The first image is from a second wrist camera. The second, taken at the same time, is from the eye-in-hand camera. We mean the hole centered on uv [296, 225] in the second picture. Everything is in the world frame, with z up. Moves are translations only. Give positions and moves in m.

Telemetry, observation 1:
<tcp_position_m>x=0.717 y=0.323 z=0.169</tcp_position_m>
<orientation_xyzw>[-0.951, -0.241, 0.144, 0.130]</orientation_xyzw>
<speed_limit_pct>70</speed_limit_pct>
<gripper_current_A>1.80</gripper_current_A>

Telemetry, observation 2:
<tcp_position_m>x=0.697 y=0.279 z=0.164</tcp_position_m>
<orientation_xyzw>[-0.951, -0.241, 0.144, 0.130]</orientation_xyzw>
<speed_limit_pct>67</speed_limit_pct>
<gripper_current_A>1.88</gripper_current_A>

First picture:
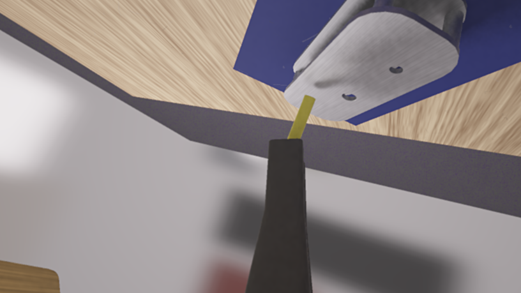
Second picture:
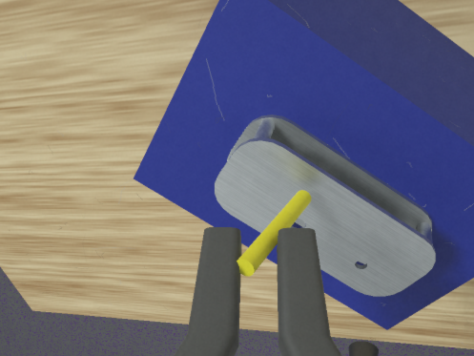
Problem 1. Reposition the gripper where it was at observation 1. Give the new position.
x=0.717 y=0.323 z=0.169
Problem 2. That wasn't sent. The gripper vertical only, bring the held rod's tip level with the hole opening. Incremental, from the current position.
x=0.000 y=0.000 z=-0.004
